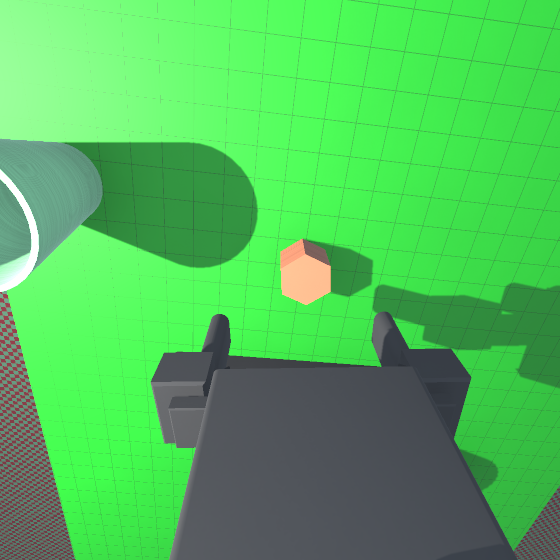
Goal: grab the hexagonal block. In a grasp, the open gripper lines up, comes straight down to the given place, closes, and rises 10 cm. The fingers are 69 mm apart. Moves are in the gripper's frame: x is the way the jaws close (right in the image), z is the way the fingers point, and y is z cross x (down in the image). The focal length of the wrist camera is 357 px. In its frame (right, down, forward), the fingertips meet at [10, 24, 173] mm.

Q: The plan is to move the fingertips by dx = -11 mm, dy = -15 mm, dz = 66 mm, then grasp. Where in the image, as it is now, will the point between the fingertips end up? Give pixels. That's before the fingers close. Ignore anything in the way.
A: [277, 251]

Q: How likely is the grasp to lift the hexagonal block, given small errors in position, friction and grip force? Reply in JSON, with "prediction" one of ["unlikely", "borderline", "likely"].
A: {"prediction": "unlikely"}
